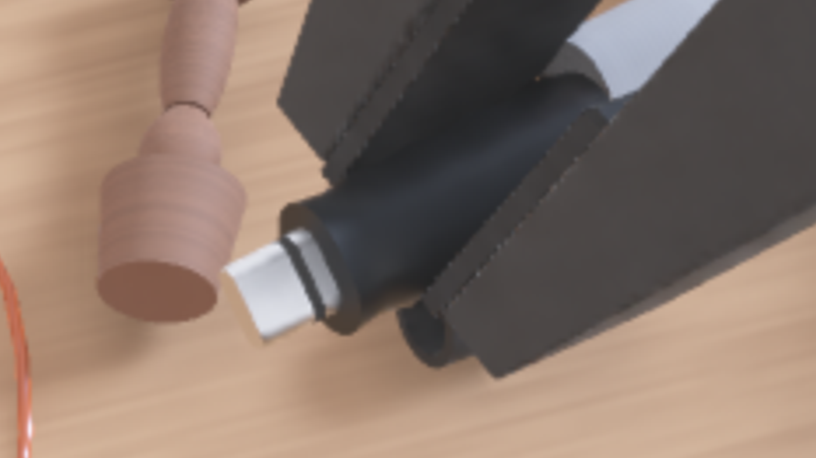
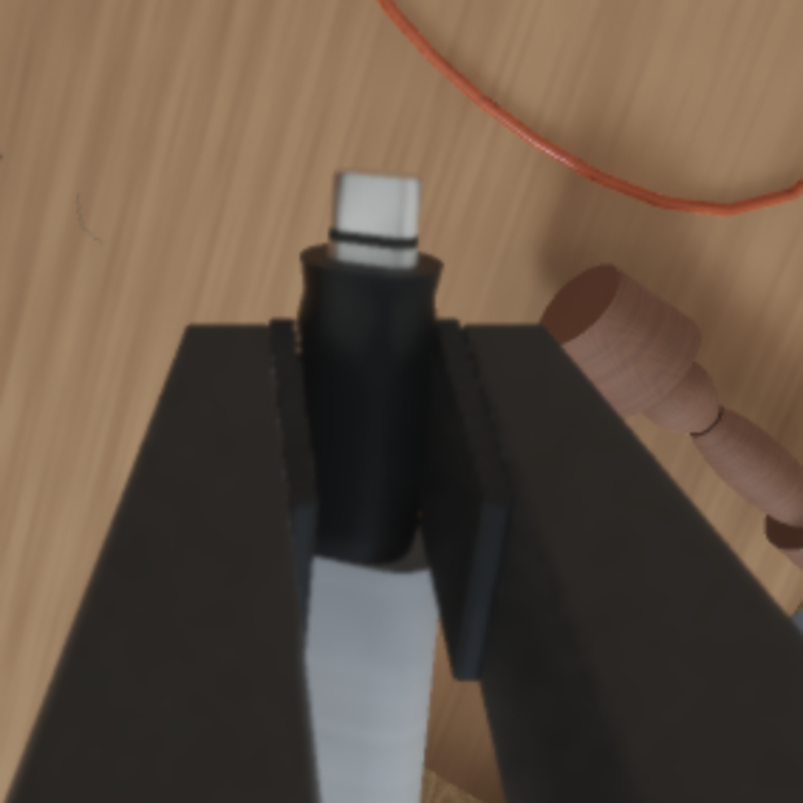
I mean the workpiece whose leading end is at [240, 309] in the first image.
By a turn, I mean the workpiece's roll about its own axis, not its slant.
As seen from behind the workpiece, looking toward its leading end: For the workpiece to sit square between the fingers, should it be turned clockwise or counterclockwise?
clockwise
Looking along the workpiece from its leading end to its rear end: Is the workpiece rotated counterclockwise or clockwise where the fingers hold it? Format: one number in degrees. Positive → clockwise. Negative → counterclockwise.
+23
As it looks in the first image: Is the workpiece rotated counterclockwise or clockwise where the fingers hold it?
clockwise
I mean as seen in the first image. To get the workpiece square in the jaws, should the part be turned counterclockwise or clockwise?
counterclockwise
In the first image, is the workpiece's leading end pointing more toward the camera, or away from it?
toward
